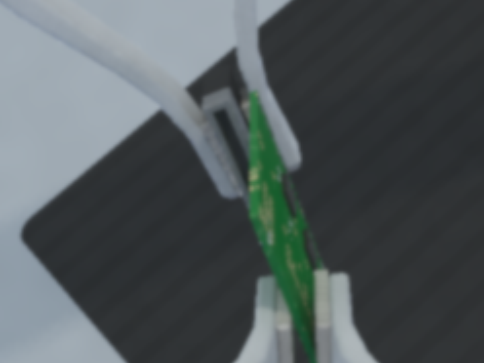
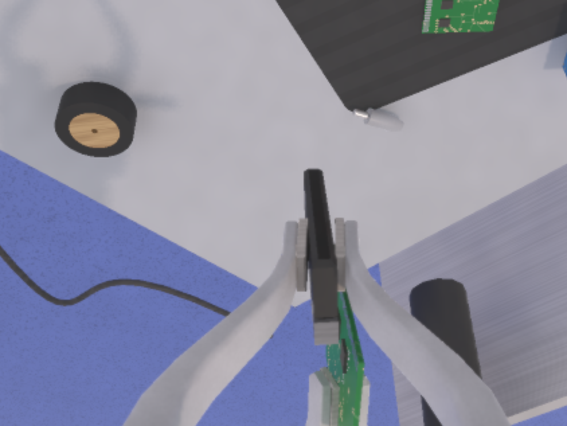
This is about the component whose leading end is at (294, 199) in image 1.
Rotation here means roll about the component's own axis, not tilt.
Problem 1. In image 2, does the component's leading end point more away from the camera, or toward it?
toward

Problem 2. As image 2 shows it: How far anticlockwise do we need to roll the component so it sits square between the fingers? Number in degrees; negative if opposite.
+15
